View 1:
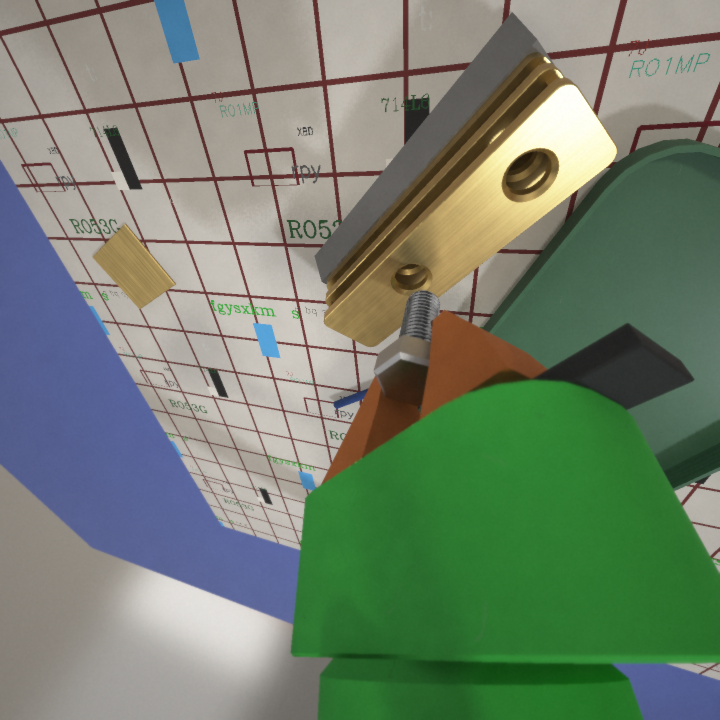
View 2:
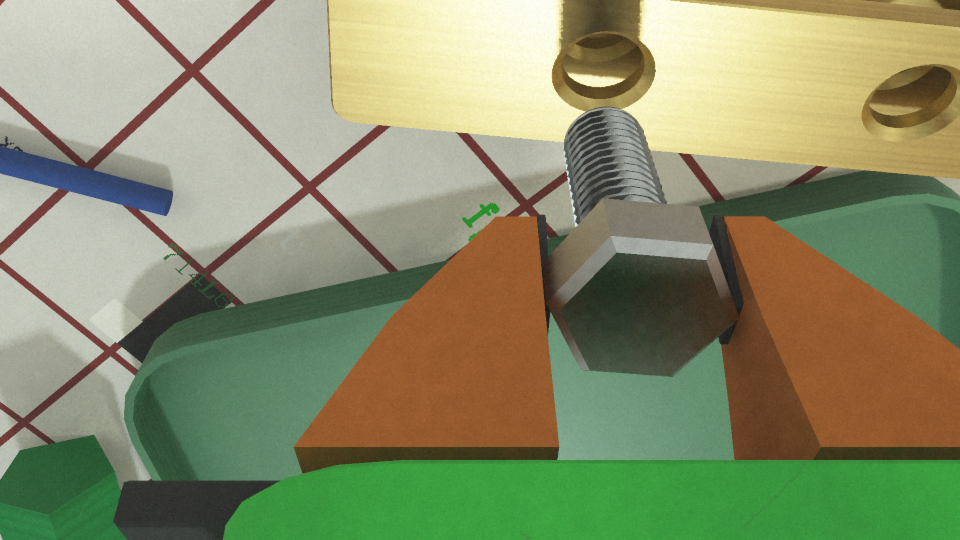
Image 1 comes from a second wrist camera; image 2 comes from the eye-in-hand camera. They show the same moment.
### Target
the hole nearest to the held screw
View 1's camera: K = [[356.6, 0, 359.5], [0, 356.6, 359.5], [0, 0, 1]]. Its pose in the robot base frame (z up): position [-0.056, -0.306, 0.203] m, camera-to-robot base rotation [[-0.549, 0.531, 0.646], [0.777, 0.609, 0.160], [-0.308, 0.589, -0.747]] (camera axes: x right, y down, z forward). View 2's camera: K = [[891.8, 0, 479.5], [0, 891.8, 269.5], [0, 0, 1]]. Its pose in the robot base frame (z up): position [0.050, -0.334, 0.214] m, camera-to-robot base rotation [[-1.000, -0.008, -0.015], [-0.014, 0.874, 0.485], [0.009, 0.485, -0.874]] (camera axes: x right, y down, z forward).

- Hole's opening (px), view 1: x=411, y=280
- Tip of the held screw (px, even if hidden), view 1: x=423, y=303
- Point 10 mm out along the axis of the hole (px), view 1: x=413, y=294
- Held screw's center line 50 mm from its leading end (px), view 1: x=411, y=376
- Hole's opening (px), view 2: x=603, y=74
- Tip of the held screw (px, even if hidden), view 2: x=603, y=141
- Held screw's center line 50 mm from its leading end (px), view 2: x=640, y=299
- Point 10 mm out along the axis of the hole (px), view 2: x=606, y=108
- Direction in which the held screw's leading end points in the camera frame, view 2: [0.00, -0.59, 0.81]
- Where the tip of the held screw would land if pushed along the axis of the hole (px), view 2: x=599, y=97
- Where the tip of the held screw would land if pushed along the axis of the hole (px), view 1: x=420, y=285
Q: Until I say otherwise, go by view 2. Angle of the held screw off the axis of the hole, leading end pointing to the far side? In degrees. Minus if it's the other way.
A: 16
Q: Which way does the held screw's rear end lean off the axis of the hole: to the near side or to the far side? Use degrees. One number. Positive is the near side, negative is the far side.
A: 16
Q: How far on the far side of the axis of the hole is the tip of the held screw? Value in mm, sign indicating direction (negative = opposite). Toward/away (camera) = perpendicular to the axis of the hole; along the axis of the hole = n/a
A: 5.8
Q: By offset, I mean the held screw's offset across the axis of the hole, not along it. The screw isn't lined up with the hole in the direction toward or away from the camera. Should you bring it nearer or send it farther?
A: Nearer
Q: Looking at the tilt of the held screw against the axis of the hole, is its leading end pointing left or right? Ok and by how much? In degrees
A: Left, 4 degrees
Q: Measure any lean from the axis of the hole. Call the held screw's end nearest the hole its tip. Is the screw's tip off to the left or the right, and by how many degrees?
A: The left, 4°
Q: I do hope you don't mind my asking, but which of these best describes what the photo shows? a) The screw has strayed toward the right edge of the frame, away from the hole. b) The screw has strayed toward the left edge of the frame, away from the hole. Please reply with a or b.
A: b
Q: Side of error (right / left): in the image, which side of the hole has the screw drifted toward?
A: Left
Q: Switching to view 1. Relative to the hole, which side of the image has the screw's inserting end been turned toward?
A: Right
